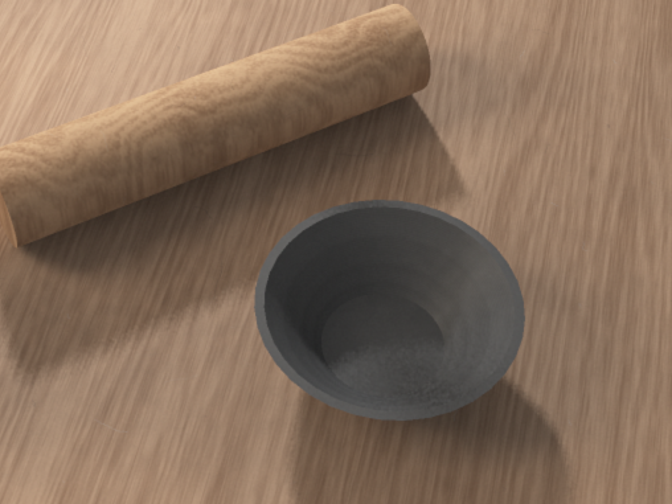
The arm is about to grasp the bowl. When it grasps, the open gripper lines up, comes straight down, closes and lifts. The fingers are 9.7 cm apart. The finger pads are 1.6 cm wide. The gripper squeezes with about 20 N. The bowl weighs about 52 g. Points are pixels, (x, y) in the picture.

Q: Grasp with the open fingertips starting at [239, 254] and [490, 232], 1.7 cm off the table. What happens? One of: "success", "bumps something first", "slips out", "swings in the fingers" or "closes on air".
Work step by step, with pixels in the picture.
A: Way in: clear.
The fingers overlap it by 1.3 cm from their tips.
They meet a corner or a slope.
That's too steep for friction to hold.
Answer: slips out
